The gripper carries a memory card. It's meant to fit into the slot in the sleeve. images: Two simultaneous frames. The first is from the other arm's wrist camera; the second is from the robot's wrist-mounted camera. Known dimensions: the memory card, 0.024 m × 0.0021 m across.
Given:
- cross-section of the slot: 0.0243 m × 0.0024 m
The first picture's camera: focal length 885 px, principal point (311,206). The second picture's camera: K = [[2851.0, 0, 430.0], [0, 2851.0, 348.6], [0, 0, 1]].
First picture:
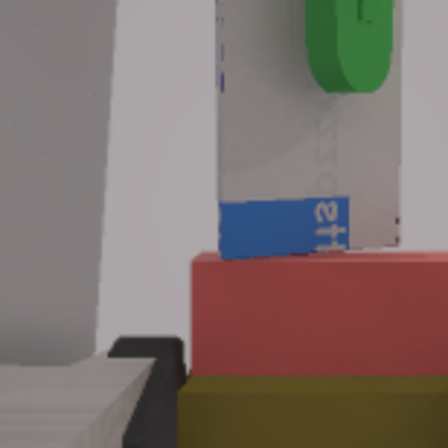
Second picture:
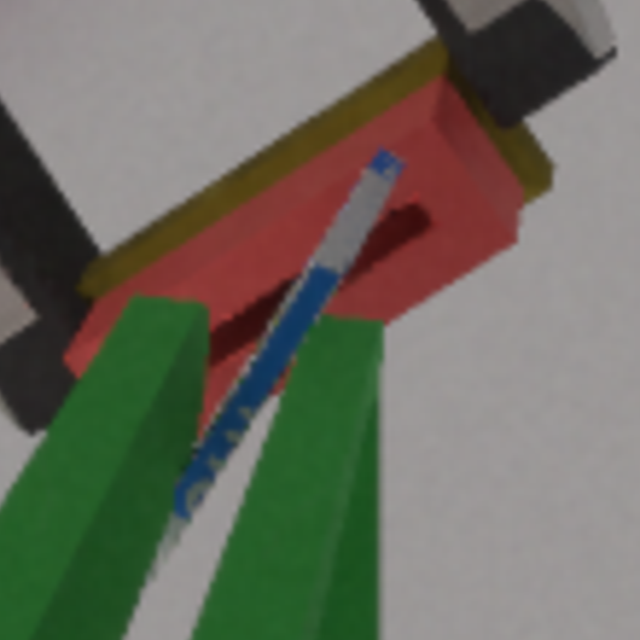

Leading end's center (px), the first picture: (312,252)
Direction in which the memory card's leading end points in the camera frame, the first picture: [0.00, 0.99, 0.12]
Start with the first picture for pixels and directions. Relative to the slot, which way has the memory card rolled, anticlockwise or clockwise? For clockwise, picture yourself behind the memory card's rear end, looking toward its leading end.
Anticlockwise
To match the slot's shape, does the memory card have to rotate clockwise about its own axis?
Yes
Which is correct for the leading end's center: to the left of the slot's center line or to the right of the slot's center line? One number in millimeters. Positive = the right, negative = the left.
-1.9
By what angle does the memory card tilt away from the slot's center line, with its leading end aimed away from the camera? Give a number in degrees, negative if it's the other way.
4
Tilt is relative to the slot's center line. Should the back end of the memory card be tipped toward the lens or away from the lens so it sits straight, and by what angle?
Away from the lens, 4°
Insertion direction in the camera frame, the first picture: [0.00, 1.00, 0.06]
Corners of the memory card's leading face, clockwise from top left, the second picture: (380,146), (405,161), (237,431), (212,416)
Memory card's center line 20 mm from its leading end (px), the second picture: (262,370)
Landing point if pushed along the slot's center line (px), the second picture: (308,289)
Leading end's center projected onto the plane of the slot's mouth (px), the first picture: (312,256)
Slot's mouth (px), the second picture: (287,301)
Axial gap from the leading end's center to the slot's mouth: 0.5 mm
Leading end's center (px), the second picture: (307,291)
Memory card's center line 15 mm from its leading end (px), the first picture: (312,132)
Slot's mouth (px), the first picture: (326,256)
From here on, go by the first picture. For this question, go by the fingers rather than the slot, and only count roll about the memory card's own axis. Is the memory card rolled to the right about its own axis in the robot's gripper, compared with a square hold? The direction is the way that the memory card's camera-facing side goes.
No
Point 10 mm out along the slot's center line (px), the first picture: (327,176)
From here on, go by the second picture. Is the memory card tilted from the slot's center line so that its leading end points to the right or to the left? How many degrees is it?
3 deg right
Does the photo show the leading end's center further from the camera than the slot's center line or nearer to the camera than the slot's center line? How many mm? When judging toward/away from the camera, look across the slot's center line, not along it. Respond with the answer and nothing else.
1.5 mm nearer
